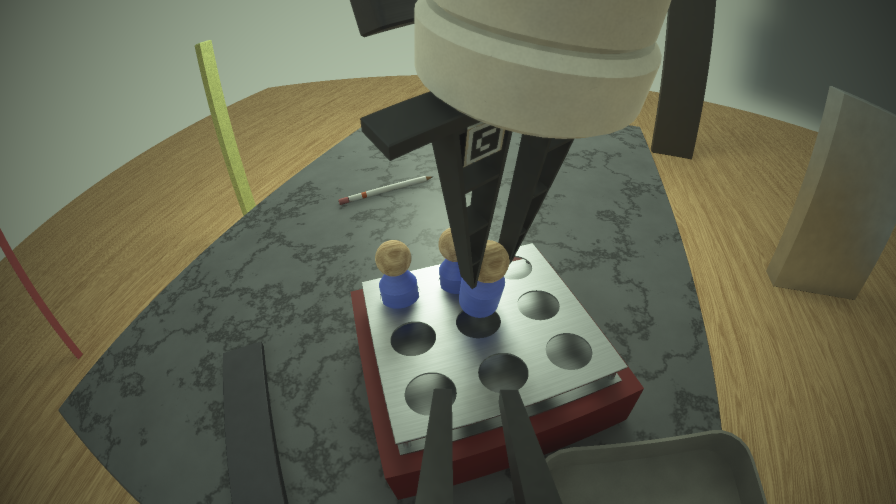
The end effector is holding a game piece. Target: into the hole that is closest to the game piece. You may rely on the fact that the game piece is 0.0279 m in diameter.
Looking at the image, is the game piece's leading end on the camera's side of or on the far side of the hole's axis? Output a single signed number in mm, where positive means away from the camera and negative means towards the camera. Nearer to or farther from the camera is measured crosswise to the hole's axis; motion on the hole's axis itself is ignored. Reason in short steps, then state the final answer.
Bottom at (478, 299), hole at (478, 321)
Gap along the axis ≈ 6.2 mm
Pushed straight in, it lands at (478, 306)
Its miss has a component of 15.2 px away from the camera
Scale that way ≈ 1.04 px/mm
Offset = 15.2 / 1.04 = 14.6 mm
=> +14.6
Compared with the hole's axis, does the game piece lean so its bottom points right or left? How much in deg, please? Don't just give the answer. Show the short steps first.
Bottom at (478, 299)
50 mm back along its center line: (488, 260)
If it were straight, that would be at (477, 240)
The difference has a component of 9.7 px right
At about 1.68 px/mm, that's 9.7 / 1.68 = 5.8 mm
Its tail end leans asin(5.8 / 50) = 7° that way, so its bottom points left
=> Left, 7 degrees
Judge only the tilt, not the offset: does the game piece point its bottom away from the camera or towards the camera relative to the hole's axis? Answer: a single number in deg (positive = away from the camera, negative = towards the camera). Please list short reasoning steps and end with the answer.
If it were straight, the game piece would be seen about 46° from end-on
It's seen about 28° from end-on
Its tail end leans 46 - 28 = 18° towards the camera, so its bottom points away from the camera
=> +18
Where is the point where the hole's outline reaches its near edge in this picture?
(478, 338)
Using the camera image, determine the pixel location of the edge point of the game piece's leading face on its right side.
(498, 300)
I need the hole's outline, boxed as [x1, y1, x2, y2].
[456, 305, 500, 338]
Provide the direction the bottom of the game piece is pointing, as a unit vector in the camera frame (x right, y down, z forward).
[-0.06, 0.54, 0.84]
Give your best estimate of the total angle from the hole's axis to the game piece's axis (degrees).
20 degrees
